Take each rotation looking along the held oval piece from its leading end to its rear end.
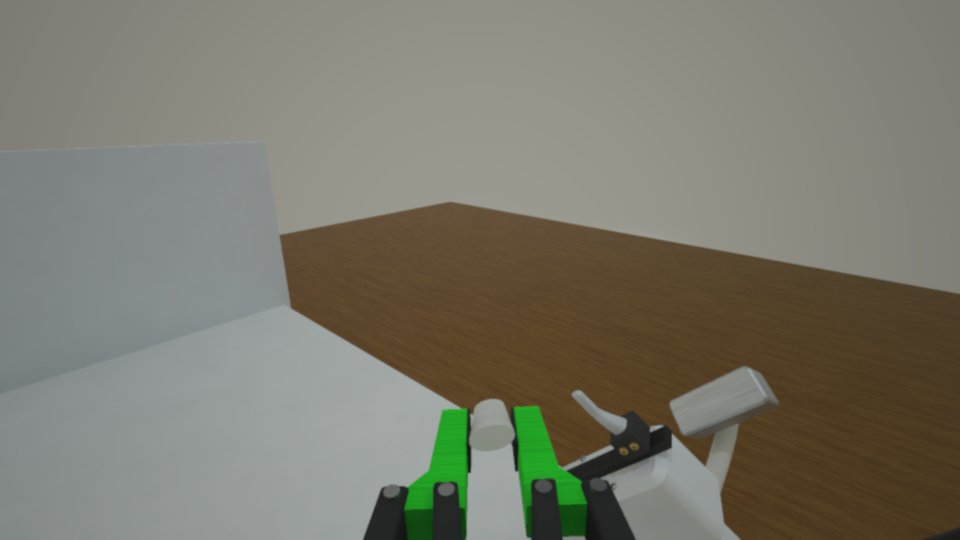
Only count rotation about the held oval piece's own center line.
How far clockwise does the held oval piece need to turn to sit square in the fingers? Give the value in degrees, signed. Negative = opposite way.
-10
